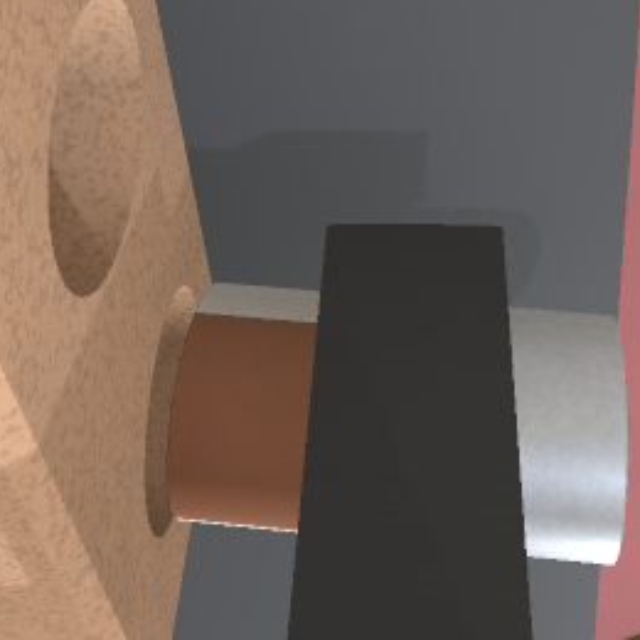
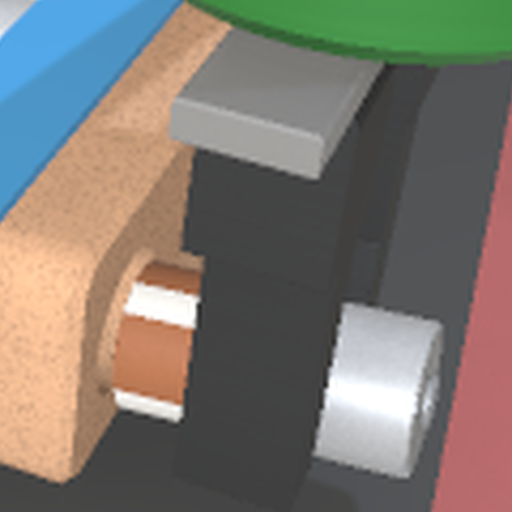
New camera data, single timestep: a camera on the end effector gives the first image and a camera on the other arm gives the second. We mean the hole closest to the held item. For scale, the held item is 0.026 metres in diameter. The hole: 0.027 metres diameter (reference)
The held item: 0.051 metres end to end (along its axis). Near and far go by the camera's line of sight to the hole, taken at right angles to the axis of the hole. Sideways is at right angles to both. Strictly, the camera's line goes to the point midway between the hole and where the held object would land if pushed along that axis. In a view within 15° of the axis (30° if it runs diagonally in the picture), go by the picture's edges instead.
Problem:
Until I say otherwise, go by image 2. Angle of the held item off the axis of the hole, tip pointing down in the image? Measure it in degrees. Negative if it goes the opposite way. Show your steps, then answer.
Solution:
Tip at (137, 333)
50 mm back along its center line: (425, 400)
If it were straight, that would be at (420, 423)
The difference has a component of 22.5 px up in the image
At about 6.12 px/mm, that's 22.5 / 6.12 = 3.7 mm
Its back end leans asin(3.7 / 50) = 4° that way, so its tip points down in the image
=> 4
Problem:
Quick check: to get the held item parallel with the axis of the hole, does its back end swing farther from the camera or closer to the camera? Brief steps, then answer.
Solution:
If it were straight, the held item would be seen about 77° from end-on
It's seen about 74° from end-on
Its back end leans 77 - 74 = 3° closer to the camera, so its tip points farther from the camera
=> farther
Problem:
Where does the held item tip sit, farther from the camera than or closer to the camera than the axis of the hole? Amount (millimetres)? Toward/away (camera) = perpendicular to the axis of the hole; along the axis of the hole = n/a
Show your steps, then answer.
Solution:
Image 2: tip at (137, 333), hole at (126, 319)
Image 1: tip at (199, 395), hole at (174, 405)
Let g be the gap along the axis, d the offset away from image 2's camera, and s the offset downward in image 2
s ≈ 1.6 mm
In image 2 it looks 2.6 mm out along the axis: 0.97 g + 0.24 d = 2.6
In image 1 it looks -1.1 mm across the axis (down is positive): -0.91 d - 0.41 s = -1.1
Solving: g = 2.6 mm, d = 0.5 mm
=> farther, 0.5 mm
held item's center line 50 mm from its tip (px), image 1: (614, 434)
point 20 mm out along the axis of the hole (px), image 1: (341, 407)
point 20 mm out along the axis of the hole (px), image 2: (235, 354)
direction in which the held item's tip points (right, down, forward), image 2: [-0.93, -0.19, 0.32]
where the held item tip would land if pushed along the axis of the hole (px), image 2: (124, 329)
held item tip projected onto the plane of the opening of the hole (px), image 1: (178, 395)
